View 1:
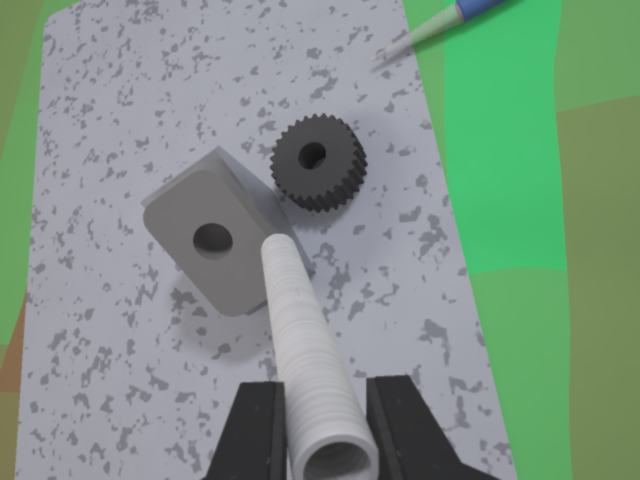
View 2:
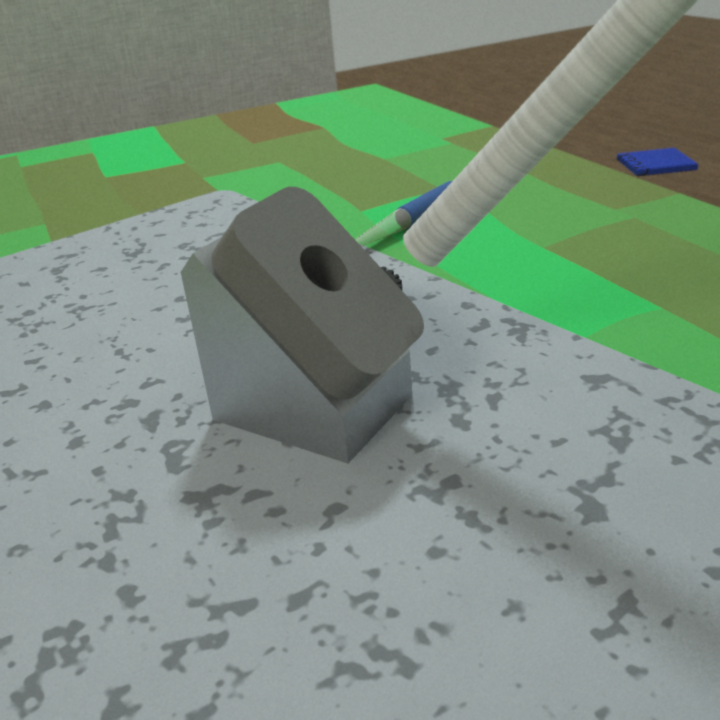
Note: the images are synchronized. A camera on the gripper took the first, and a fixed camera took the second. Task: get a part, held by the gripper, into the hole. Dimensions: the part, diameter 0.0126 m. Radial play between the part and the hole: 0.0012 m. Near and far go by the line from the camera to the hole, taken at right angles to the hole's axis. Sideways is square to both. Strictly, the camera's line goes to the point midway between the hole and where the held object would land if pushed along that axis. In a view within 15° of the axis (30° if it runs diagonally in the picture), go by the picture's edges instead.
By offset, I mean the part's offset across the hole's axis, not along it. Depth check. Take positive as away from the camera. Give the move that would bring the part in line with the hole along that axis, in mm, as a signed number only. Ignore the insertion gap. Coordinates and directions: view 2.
-20
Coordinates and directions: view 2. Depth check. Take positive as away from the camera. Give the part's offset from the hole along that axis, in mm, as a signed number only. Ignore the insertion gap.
+20
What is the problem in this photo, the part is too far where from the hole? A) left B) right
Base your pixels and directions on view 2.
B
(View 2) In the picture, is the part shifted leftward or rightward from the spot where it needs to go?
It's shifted rightward.
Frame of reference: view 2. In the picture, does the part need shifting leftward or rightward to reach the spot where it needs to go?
It needs shifting leftward.
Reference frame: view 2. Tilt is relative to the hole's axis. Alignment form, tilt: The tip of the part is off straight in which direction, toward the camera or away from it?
The tip is off straight by 8° toward the camera.
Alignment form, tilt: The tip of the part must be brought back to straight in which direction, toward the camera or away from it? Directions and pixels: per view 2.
The tip must be brought back 8° away from the camera.
